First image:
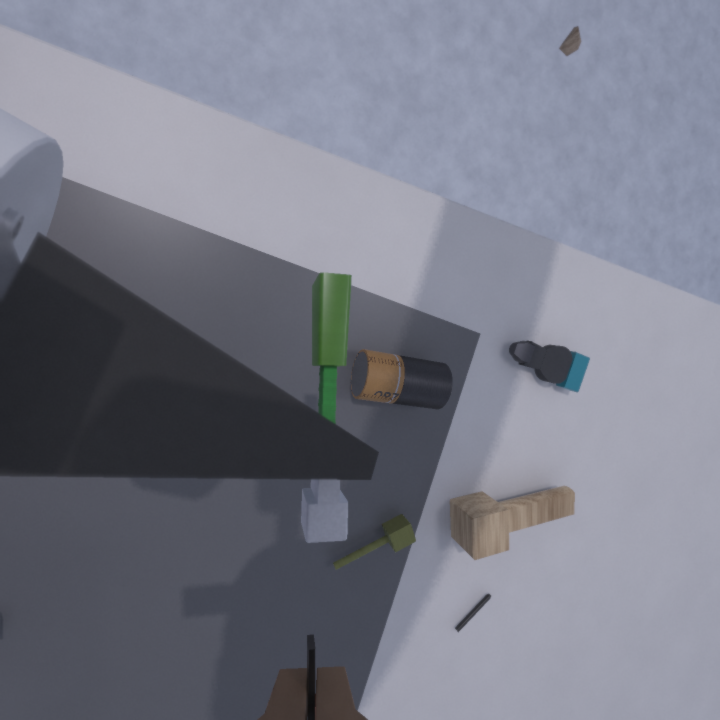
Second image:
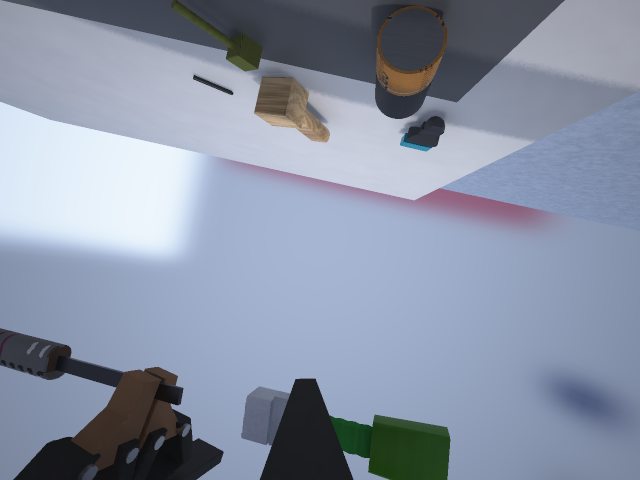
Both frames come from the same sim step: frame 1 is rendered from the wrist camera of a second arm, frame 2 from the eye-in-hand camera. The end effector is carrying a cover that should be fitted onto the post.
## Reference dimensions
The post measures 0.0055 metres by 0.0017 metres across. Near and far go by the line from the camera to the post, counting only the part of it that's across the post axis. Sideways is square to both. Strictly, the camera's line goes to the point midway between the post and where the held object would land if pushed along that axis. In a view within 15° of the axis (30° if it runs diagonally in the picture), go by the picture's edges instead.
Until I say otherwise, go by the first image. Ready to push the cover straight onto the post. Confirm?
Not yet. Swing the cover's back end 2° to the left, pivoting on its leading end. Twist it 3° clockwise, as seen from its back end. Move the cover 3.0 mm to the left. Then guide it straight on.

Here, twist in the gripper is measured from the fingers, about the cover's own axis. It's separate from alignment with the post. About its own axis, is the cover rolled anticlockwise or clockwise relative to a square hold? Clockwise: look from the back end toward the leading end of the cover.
Clockwise

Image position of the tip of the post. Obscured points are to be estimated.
[311, 641]

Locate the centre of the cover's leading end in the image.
[322, 531]

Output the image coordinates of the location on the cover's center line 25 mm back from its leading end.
[326, 427]

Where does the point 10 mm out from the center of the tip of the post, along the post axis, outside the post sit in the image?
[310, 599]

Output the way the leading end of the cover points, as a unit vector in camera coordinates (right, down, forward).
[-0.03, 1.00, -0.04]

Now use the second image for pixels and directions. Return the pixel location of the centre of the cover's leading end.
[250, 410]

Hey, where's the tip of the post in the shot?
[180, 396]

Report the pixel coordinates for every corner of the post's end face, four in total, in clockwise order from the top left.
[180, 389], [183, 387], [180, 404], [177, 405]

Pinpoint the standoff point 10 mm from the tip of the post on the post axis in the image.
[204, 403]

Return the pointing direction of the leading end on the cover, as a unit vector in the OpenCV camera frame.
[-0.96, -0.09, 0.27]

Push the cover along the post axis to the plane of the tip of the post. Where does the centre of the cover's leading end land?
[186, 393]

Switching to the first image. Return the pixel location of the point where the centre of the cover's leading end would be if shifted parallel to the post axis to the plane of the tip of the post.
[323, 639]

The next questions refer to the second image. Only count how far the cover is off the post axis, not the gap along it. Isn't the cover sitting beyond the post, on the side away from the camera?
Yes

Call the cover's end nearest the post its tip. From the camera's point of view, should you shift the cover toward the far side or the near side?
The near side
